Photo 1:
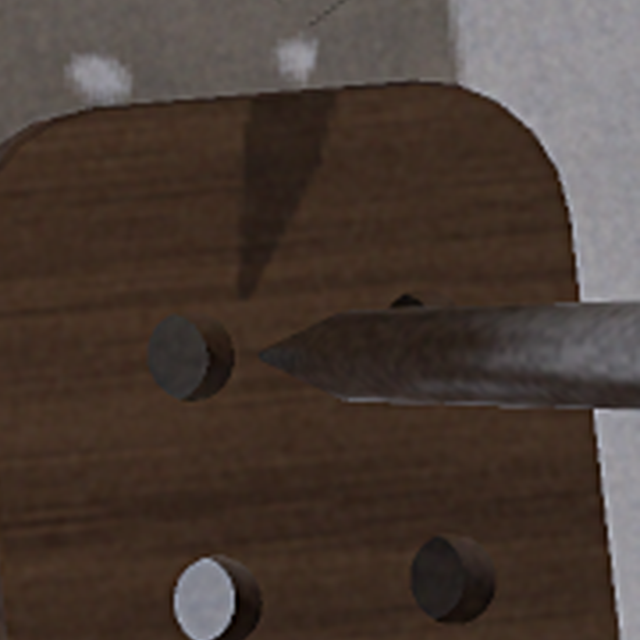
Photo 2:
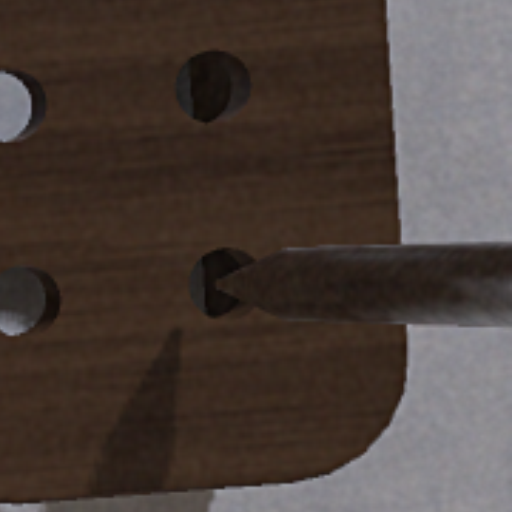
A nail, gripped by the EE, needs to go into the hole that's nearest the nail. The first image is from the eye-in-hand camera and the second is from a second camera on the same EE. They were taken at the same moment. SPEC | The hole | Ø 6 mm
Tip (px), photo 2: (220, 284)
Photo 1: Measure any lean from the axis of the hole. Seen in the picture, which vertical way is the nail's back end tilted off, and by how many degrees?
Down, 2°
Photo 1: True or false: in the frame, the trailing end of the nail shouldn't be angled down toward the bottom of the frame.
True
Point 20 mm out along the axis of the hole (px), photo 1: (433, 341)
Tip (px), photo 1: (264, 355)
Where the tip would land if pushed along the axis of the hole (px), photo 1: (227, 357)
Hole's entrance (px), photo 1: (190, 355)
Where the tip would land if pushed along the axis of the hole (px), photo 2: (195, 282)
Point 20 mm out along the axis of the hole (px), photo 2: (399, 295)
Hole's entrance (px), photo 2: (226, 284)
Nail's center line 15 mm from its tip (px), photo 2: (360, 284)
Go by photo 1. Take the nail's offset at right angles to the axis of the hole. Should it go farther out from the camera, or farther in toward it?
Farther in toward the camera, 2.5 mm.
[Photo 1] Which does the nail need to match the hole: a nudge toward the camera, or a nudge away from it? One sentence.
It needs a nudge toward the camera.
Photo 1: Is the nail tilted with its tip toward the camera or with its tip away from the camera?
It's tilted 3° with its tip away from the camera.
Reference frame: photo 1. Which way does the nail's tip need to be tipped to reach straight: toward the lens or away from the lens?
Toward the lens, by 3°.
